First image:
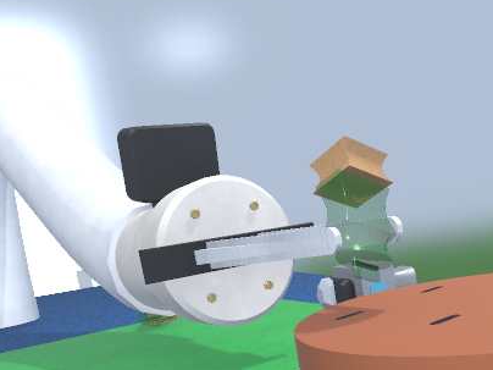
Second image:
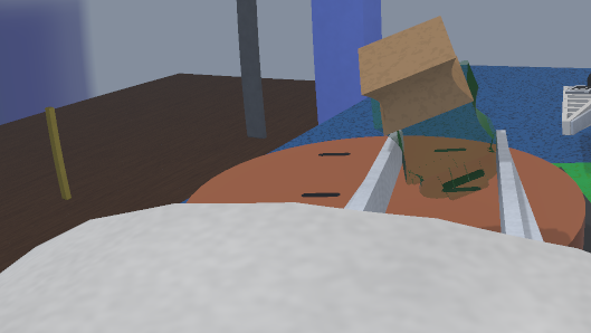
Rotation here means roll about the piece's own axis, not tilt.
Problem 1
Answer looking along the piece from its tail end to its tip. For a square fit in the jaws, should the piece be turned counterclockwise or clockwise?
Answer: Clockwise
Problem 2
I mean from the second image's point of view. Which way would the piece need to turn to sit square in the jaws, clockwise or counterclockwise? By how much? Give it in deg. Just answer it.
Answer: Clockwise, 13°
